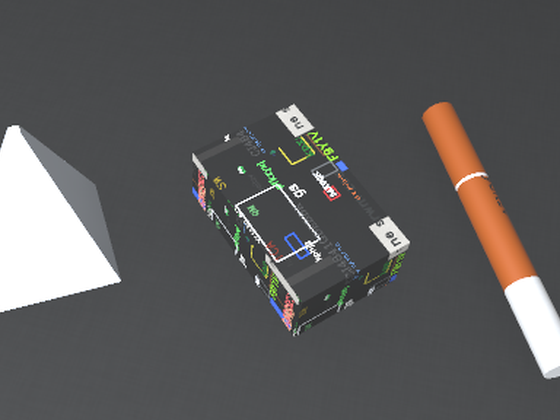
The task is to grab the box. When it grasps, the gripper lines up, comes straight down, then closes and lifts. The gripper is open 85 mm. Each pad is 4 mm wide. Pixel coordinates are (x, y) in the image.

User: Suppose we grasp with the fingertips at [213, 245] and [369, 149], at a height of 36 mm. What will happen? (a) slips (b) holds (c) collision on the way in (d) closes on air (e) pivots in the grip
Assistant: d
